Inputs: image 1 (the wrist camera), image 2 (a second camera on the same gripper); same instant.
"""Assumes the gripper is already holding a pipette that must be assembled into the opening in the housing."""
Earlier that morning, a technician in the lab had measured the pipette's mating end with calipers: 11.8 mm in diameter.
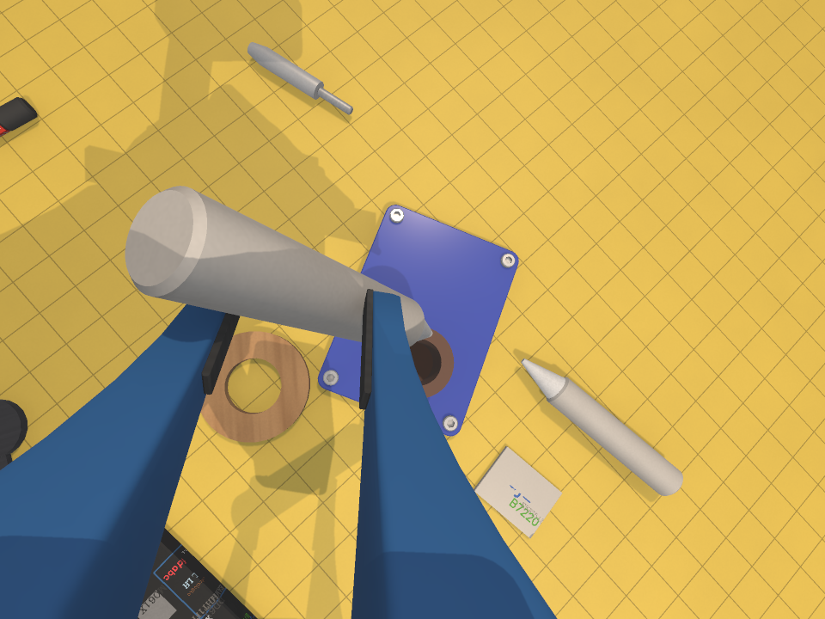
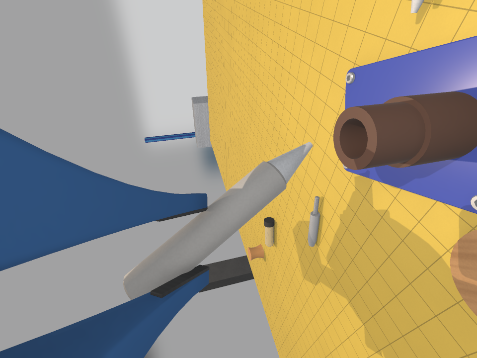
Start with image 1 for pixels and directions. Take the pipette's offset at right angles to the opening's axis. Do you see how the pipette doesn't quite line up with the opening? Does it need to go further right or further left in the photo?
It needs to go further left.
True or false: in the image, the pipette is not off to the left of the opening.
True
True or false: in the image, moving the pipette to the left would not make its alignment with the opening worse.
True
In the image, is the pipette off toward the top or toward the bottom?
Top
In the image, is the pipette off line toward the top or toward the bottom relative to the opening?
Toward the top
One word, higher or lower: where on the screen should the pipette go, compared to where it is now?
lower
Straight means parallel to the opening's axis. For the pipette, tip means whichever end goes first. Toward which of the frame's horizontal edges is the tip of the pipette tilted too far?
Toward the bottom edge
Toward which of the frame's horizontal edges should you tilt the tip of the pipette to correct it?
Toward the top edge
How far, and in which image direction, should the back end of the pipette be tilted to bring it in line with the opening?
29.9° to the right
